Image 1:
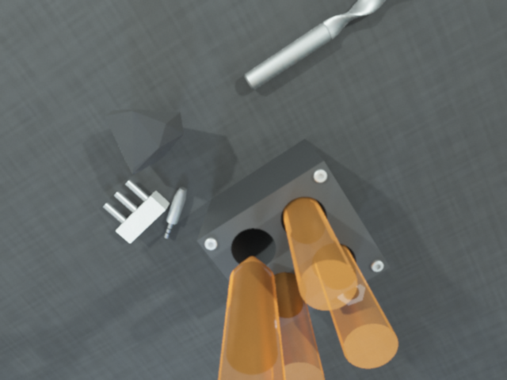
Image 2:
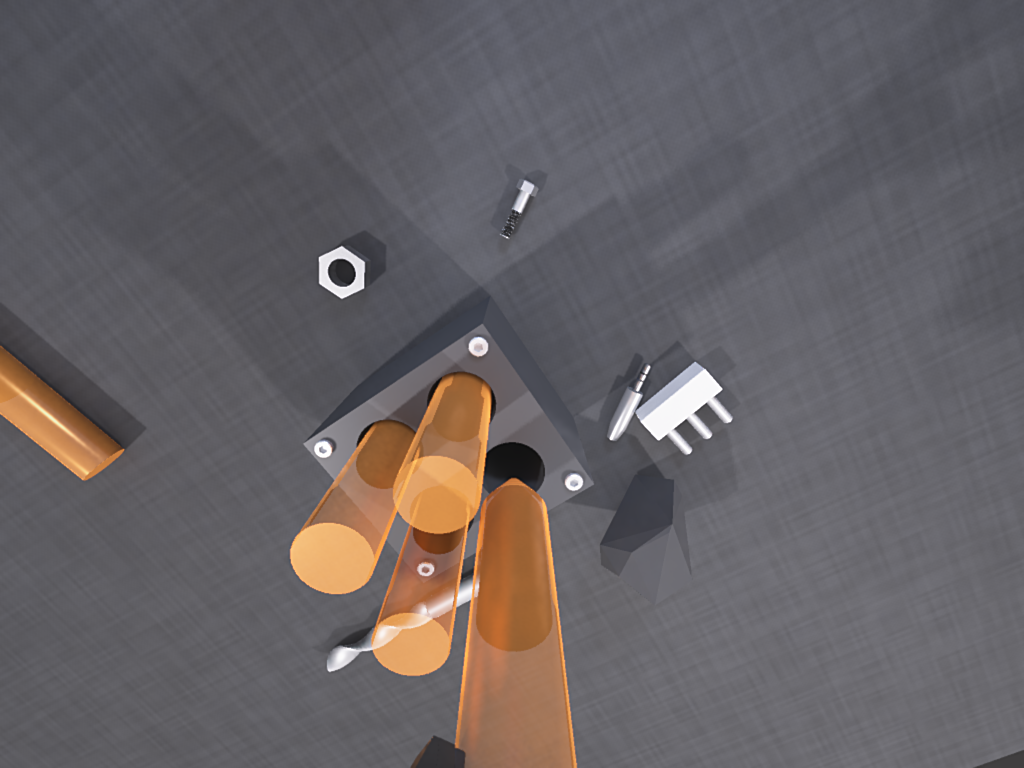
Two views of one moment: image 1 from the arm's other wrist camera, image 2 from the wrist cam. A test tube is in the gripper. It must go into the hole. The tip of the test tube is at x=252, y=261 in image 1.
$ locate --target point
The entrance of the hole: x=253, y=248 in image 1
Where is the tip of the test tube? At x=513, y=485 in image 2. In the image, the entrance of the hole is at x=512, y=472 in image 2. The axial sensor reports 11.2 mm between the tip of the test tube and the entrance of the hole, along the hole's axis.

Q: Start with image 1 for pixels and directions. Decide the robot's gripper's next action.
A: It's lined up and straight, so guide it straight in.
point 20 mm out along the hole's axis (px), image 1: x=253, y=268
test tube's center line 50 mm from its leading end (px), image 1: x=252, y=328
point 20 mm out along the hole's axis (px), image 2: x=511, y=501
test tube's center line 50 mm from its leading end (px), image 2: x=514, y=583
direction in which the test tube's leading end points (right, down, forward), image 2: [0.00, -0.31, 0.95]
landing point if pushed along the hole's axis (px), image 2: x=513, y=469
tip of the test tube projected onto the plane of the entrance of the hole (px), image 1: x=252, y=250
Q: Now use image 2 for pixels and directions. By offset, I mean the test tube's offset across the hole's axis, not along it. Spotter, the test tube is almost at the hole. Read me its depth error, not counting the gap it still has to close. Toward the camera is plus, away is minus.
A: +1.1 mm
